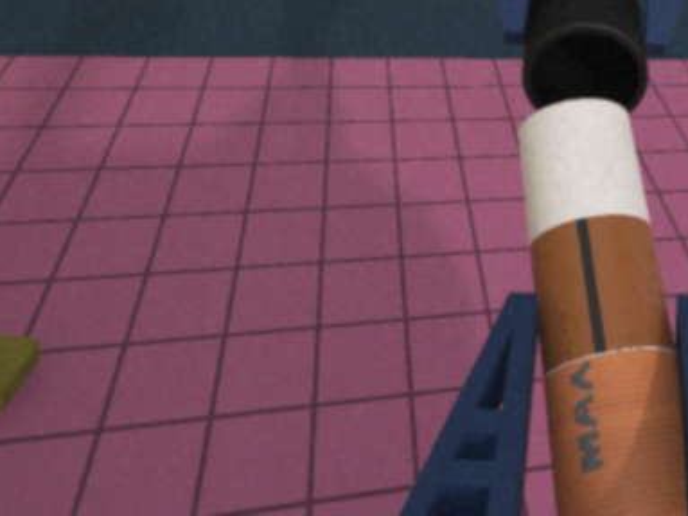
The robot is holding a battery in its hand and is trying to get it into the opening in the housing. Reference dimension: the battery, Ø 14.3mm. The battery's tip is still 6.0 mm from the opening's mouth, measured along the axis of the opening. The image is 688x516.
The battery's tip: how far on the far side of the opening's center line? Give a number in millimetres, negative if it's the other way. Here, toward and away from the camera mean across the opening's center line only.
2.6
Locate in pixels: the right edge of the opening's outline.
(639, 79)
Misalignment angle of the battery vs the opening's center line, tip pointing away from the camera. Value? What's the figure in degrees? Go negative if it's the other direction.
-25
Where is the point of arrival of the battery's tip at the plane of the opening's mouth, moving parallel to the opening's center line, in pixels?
(574, 95)
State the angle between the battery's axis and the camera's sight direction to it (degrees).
64°
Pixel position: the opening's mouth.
(585, 79)
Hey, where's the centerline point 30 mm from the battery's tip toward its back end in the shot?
(614, 395)
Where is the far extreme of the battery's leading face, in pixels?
(569, 149)
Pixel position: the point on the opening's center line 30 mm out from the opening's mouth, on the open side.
(585, 261)
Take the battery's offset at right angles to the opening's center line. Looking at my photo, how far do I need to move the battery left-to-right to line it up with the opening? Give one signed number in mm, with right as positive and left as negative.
+1.5 mm
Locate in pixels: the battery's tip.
(573, 124)
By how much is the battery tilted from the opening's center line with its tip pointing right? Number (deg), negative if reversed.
-9
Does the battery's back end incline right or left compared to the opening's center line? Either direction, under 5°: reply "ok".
Right
